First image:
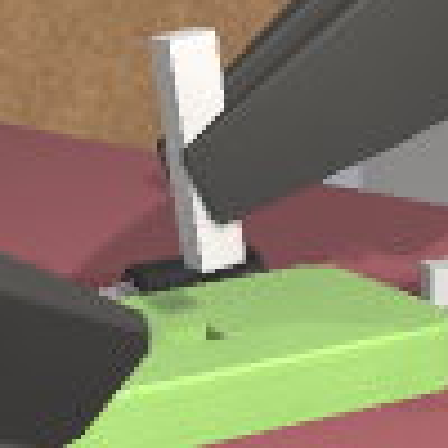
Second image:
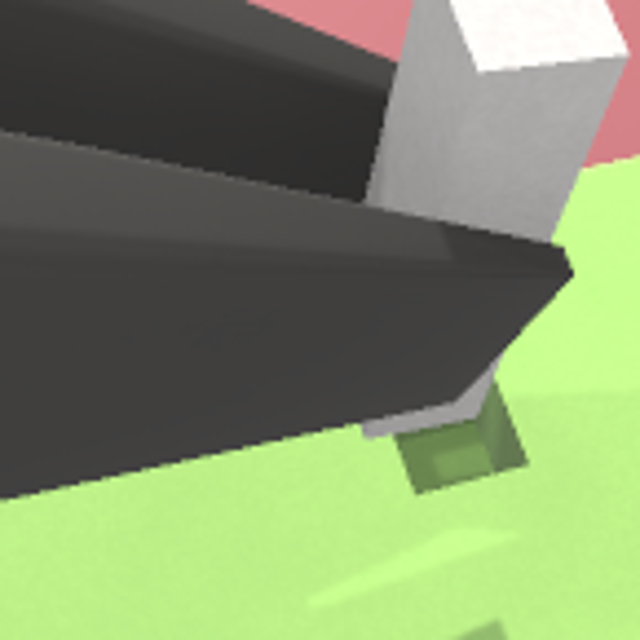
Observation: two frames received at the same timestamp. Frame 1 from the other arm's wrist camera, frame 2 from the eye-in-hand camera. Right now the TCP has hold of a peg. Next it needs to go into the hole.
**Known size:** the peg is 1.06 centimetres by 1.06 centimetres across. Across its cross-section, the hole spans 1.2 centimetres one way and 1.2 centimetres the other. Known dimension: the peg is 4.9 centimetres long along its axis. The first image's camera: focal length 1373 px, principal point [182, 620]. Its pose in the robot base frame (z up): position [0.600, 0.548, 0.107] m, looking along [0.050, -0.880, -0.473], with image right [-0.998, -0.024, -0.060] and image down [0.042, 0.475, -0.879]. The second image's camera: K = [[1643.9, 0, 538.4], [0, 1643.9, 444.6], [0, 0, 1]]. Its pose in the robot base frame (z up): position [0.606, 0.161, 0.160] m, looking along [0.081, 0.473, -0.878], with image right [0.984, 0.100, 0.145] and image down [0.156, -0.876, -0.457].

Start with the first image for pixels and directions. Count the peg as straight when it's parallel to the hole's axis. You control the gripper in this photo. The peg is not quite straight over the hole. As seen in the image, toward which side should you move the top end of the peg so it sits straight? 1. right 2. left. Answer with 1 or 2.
1
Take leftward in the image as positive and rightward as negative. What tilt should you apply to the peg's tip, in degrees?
5.2°
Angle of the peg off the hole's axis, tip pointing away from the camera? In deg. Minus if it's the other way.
1.8
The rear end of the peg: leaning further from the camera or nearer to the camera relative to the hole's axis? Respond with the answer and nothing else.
Nearer
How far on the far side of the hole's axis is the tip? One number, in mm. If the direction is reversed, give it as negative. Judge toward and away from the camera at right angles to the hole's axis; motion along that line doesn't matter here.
4.0
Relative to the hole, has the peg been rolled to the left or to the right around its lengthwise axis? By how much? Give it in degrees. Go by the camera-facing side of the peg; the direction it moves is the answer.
0.9° left
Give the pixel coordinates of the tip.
[214, 262]
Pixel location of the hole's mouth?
[193, 335]
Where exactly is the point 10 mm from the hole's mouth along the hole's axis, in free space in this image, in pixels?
[191, 292]
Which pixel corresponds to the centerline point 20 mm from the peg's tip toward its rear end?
[201, 173]
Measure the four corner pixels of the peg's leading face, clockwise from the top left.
[183, 264], [224, 252], [245, 261], [203, 273]
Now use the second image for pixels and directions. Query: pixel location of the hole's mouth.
[453, 428]
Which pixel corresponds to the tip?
[403, 378]
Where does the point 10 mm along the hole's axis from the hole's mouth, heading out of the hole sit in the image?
[463, 378]
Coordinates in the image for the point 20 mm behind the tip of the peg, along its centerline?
[445, 251]
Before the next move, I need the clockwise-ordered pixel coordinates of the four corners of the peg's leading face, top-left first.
[331, 339], [440, 319], [476, 417], [365, 439]
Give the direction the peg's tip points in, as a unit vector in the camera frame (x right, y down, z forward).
[-0.24, 0.47, 0.85]
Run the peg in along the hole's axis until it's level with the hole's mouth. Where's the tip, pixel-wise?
[392, 455]
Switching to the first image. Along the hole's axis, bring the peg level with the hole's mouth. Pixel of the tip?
[217, 329]
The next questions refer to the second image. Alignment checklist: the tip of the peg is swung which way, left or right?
left
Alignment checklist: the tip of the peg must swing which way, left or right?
right
